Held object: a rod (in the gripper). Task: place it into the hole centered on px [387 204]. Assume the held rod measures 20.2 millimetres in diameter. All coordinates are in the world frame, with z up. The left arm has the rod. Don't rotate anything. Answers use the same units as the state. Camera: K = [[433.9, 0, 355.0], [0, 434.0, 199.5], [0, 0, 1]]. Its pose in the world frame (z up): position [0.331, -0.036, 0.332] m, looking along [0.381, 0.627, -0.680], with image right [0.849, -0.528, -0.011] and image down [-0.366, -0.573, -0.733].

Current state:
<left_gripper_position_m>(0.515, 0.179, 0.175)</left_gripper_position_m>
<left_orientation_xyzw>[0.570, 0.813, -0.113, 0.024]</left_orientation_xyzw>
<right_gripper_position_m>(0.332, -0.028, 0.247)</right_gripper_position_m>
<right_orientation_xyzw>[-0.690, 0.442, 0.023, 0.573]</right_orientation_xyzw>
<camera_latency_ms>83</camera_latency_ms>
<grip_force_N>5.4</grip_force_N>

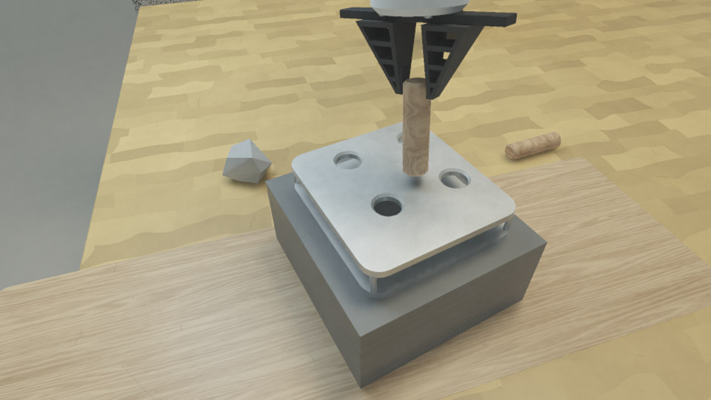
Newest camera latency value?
83 ms
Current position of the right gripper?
(0.332, -0.028, 0.247)
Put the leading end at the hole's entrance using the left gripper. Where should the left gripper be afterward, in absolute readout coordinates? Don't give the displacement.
(0.481, 0.167, 0.167)
